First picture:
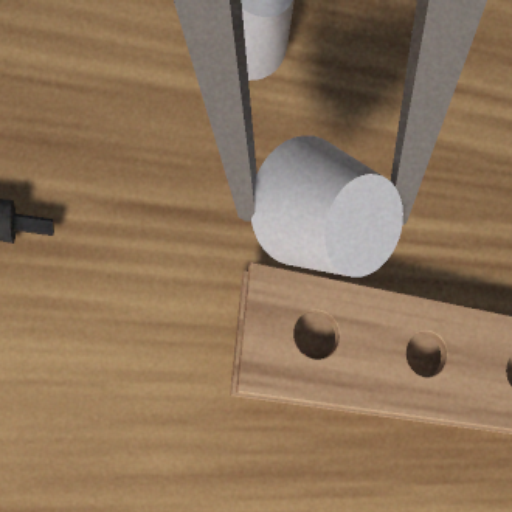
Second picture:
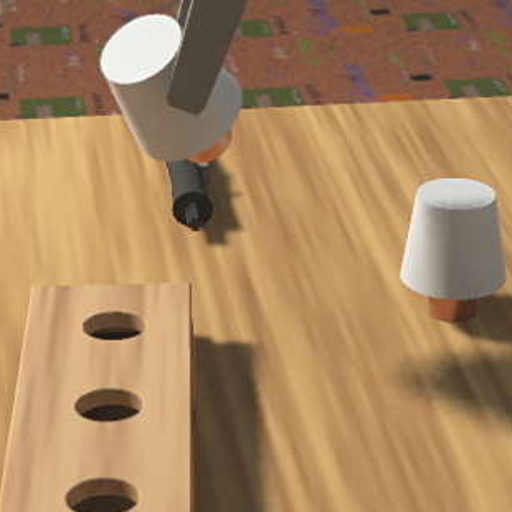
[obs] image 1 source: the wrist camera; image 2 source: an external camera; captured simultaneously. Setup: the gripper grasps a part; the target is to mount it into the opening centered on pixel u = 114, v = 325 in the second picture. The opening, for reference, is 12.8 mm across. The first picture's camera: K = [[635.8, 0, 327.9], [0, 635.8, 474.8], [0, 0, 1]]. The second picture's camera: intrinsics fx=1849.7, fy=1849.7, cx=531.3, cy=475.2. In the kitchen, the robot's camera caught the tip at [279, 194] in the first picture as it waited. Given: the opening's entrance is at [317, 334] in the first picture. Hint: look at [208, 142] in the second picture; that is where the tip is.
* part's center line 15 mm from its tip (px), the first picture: [320, 210]
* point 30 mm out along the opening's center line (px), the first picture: [357, 312]
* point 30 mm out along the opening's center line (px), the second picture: [104, 190]
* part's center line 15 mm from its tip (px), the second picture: [174, 95]
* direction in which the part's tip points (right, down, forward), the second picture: [0.31, 0.48, 0.82]
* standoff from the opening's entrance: 31.7 mm
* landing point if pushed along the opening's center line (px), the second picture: [214, 279]
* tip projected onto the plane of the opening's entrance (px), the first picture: [249, 240]
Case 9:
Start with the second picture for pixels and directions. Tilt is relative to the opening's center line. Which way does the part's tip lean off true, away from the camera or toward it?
Away
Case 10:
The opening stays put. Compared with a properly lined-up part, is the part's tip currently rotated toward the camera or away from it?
The tip is rotated 23.5° away from the camera.
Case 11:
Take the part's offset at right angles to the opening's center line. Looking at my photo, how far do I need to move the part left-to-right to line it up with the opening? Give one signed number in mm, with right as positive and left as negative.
-21.3 mm
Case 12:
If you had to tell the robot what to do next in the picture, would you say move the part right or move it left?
I'd say move it left.
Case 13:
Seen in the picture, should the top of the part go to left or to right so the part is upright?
right
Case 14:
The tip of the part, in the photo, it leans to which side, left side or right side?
right
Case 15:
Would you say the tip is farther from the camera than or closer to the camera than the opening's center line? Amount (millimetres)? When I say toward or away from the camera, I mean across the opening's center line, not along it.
19.8 mm farther
